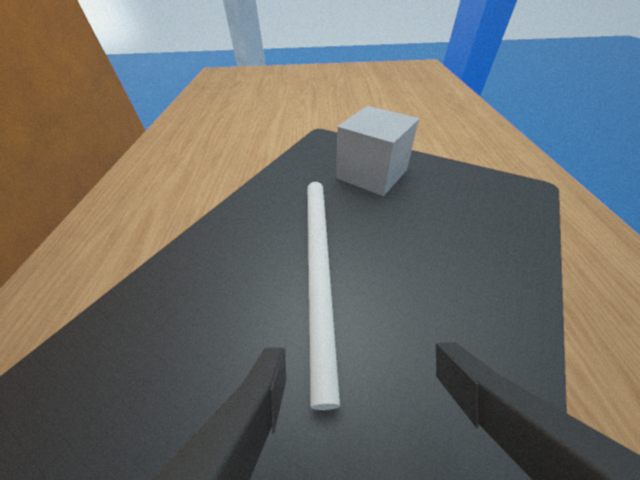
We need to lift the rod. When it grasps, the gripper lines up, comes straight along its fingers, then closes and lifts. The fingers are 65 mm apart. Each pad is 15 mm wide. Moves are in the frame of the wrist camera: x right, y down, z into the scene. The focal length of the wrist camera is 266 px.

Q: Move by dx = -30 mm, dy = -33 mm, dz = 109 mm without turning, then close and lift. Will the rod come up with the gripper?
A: Yes.

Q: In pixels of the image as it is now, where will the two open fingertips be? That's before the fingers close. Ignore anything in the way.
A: (266, 264) and (343, 262)

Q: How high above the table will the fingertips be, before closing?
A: 13 mm

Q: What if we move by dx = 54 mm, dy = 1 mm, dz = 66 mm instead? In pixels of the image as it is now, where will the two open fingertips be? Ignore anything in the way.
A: (377, 320) and (472, 317)

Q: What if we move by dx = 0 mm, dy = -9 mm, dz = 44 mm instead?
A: (295, 314) and (403, 310)

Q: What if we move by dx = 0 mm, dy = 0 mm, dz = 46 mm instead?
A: (295, 328) and (402, 325)

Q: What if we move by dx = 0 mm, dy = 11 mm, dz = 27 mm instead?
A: (292, 361) and (413, 358)
